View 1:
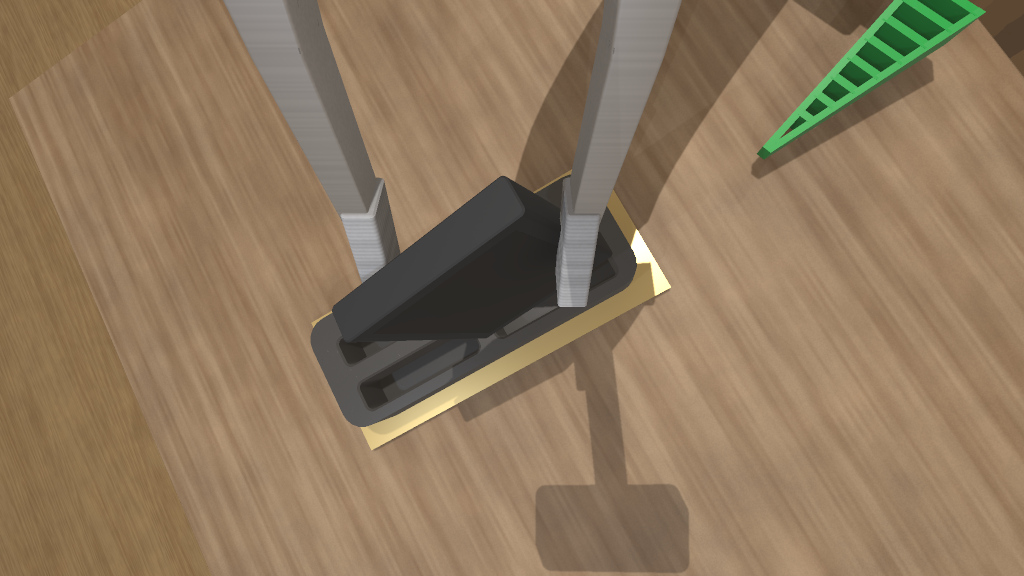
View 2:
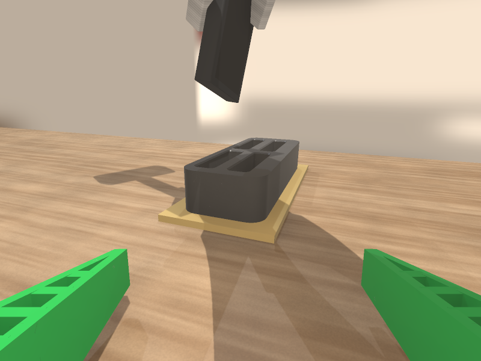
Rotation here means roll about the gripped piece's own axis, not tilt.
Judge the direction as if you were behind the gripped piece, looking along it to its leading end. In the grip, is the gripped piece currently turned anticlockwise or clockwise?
anticlockwise
